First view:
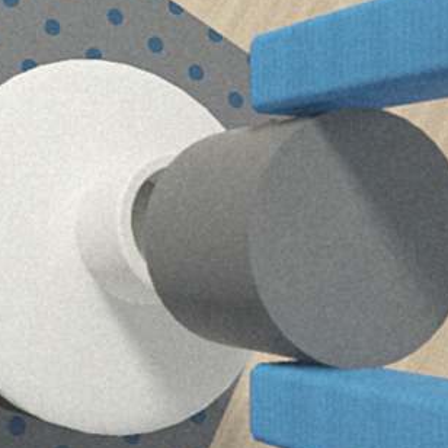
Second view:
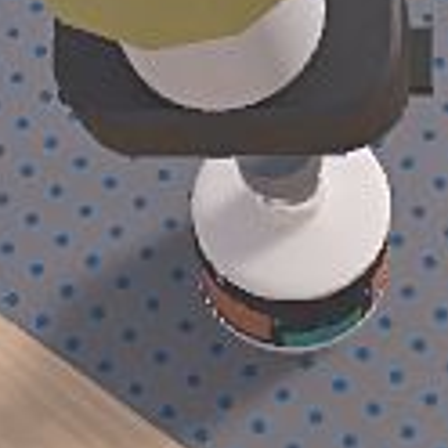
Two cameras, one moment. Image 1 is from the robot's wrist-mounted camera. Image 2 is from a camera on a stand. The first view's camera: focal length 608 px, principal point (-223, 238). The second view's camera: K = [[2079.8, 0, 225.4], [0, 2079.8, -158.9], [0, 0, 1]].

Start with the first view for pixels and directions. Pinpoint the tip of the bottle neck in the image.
(187, 225)
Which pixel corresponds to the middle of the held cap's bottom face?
(237, 238)
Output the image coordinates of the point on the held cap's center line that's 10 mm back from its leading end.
(322, 238)
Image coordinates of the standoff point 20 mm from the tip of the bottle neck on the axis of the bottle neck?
(339, 197)
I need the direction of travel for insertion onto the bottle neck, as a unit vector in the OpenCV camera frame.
[-0.14, 0.13, 0.98]
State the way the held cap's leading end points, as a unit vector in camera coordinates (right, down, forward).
[-0.15, 0.00, 0.99]
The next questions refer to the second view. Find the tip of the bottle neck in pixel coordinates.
(290, 180)
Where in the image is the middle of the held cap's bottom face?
(280, 159)
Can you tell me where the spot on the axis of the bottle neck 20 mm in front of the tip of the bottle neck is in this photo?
(290, 149)
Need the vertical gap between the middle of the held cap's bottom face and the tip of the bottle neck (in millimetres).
9.4
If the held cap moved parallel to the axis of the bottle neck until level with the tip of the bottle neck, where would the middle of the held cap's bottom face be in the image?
(281, 173)
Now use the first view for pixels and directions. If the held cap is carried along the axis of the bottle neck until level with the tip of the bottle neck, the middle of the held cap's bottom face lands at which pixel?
(176, 246)
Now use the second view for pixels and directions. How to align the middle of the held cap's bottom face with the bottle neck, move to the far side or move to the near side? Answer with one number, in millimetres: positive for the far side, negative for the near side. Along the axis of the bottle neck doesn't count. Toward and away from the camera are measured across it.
-2.3
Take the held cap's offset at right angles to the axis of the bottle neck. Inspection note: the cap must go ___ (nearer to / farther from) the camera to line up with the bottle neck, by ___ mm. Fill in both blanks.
Nearer to, 2.3 mm
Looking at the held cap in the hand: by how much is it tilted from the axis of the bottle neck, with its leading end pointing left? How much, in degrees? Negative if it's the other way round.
-7
